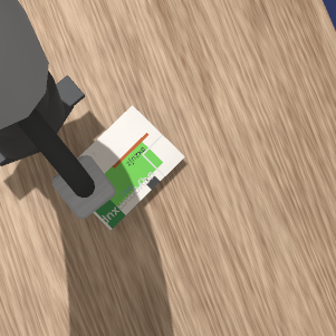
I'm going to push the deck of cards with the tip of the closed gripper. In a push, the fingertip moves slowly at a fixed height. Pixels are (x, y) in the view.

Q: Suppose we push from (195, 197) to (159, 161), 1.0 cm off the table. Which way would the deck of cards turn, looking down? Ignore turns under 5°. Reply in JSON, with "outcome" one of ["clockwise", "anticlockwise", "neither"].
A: {"outcome": "anticlockwise"}
